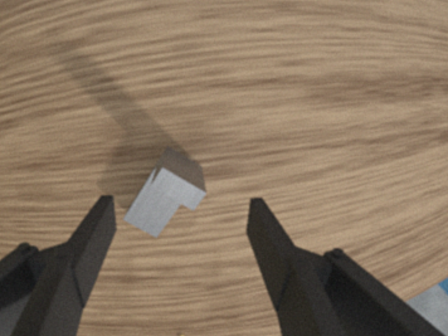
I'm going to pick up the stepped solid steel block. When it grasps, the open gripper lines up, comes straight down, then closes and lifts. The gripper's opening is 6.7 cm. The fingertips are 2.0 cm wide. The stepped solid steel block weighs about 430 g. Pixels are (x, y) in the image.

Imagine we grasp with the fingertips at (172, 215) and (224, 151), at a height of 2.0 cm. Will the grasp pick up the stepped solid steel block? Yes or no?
Yes
